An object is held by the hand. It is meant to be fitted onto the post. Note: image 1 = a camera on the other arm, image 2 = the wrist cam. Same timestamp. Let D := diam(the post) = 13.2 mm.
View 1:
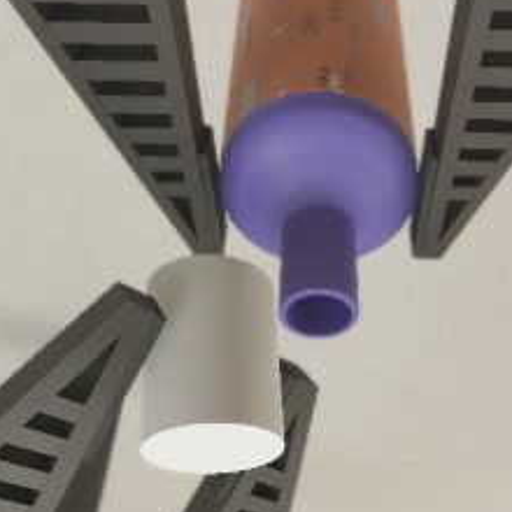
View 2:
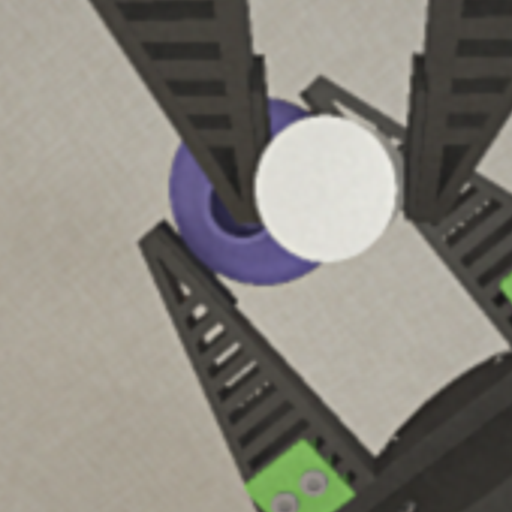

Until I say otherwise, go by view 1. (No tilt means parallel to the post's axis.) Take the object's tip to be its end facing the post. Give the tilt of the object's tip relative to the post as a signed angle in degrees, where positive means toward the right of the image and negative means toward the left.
-5.5°
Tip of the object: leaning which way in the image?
Left
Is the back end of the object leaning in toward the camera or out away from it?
away
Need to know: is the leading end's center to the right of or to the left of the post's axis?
Left
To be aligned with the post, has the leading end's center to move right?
Yes
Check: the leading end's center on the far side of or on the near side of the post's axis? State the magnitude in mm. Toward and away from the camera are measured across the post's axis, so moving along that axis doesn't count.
Near side, 7 mm
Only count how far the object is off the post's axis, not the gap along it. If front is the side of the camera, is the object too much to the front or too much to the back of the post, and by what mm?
Too much to the front, 7 mm.
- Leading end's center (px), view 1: (211, 292)
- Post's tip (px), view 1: (318, 316)
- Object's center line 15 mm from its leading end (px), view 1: (212, 383)
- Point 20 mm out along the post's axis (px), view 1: (318, 425)
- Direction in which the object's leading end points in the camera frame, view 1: [-0.09, -0.90, 0.42]
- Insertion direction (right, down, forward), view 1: [-0.01, -0.87, 0.50]
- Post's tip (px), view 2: (241, 205)
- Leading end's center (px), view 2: (349, 183)
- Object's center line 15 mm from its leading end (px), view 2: (335, 187)
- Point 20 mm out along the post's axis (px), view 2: (222, 215)
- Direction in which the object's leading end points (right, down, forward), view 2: [0.15, -0.28, 0.95]
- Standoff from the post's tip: 2 mm
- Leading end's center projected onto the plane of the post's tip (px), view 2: (349, 182)
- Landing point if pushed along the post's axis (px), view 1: (212, 279)
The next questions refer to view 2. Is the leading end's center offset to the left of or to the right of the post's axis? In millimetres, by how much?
Right, 18 mm
